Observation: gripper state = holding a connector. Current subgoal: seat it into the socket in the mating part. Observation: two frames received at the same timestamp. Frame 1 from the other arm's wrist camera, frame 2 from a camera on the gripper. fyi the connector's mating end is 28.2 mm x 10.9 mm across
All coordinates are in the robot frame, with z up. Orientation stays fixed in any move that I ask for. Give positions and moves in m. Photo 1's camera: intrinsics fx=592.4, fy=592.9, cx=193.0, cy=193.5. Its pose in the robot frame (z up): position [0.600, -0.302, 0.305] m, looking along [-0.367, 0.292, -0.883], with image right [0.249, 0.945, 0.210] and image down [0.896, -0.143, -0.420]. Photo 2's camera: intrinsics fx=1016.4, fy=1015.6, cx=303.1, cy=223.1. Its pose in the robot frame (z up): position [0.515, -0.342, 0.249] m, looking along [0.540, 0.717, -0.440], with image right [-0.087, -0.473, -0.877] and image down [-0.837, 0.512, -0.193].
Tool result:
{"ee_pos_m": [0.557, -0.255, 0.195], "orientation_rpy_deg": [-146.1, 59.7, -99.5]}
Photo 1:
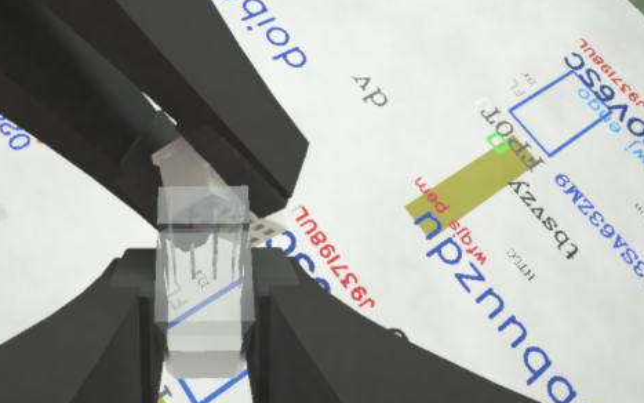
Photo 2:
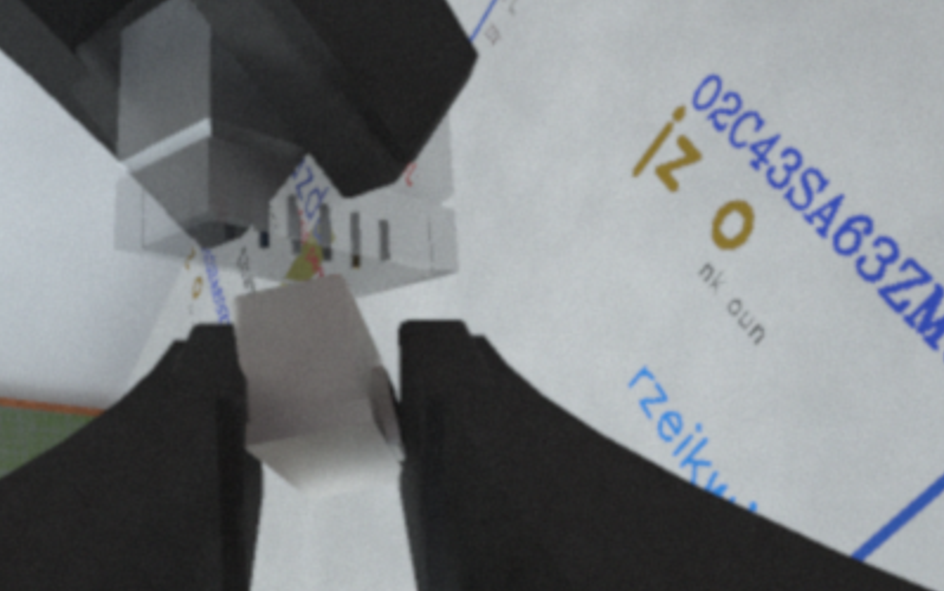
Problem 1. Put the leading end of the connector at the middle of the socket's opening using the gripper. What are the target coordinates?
[0.559, -0.264, 0.202]
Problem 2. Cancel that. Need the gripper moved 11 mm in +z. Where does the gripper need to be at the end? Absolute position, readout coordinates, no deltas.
[0.557, -0.255, 0.206]
